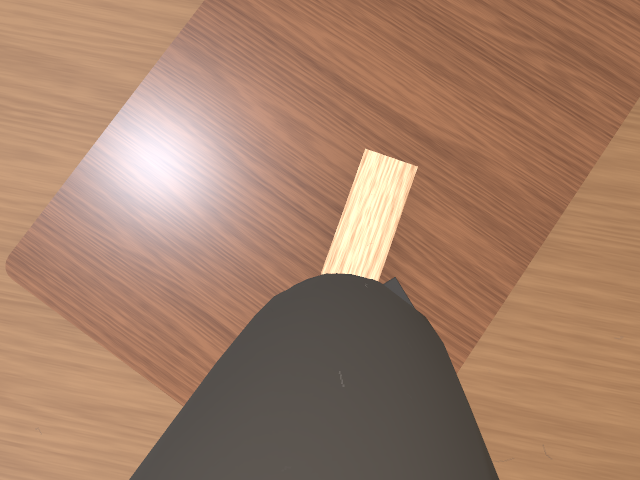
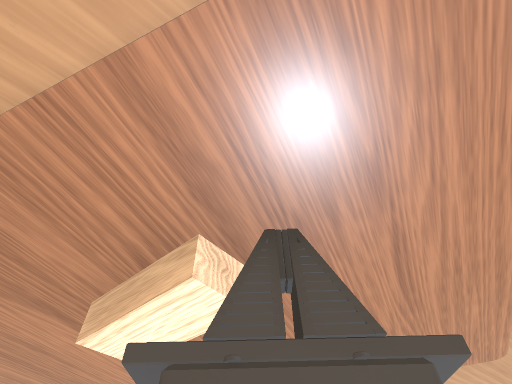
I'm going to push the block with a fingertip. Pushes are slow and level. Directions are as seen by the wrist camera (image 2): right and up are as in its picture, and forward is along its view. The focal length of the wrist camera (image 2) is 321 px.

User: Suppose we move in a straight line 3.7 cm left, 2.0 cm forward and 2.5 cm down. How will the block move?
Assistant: It slides along with almost no turn.

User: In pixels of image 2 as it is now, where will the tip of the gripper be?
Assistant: [199, 282]

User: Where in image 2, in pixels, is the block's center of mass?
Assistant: [163, 306]

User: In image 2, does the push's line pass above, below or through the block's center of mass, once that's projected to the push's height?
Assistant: Through it

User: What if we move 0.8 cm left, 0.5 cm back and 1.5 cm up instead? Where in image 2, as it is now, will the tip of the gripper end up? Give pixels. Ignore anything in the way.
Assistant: [262, 200]
